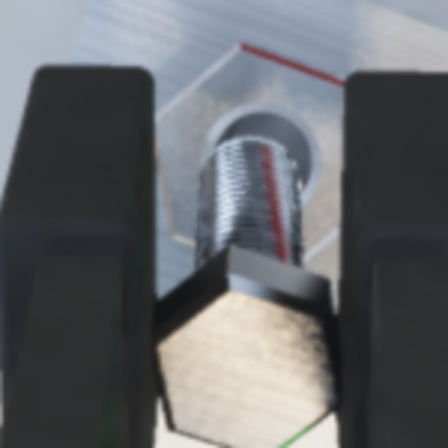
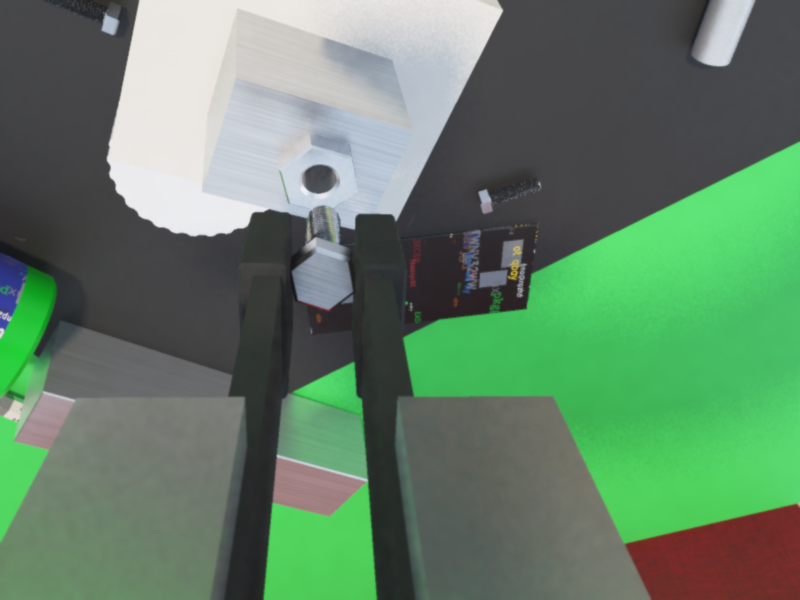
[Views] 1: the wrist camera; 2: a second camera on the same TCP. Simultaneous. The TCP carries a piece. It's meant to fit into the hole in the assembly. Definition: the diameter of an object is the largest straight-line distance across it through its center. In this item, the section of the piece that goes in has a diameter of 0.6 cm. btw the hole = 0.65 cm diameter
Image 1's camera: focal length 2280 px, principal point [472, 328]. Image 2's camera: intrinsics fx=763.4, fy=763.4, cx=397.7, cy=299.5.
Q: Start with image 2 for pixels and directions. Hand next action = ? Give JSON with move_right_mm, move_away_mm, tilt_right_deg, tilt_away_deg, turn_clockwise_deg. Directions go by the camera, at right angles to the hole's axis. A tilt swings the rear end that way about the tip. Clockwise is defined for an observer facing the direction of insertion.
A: {"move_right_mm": 0.1, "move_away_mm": 0.1, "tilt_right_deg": 3, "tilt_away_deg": 18, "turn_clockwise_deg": 0}
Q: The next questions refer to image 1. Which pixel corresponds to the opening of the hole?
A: [261, 162]
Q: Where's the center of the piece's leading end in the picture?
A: [249, 179]
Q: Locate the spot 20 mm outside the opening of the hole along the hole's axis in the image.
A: [235, 191]
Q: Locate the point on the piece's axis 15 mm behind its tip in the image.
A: [249, 286]
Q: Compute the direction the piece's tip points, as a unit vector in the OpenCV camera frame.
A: [-0.08, -0.44, 0.89]
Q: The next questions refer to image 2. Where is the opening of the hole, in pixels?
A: [319, 181]
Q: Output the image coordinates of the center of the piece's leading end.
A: [323, 220]
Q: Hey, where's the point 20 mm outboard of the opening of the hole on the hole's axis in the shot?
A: [327, 250]
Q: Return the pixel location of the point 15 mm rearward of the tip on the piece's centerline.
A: [322, 253]
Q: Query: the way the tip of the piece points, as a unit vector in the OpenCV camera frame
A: [-0.08, -0.44, 0.89]
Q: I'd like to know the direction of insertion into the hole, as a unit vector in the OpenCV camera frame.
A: [-0.14, -0.69, 0.71]
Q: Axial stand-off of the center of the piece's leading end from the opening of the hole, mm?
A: 11.9 mm
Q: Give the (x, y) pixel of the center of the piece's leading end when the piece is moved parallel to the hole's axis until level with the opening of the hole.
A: [318, 181]
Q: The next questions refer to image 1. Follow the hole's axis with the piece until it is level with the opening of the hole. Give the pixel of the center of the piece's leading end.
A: [264, 163]
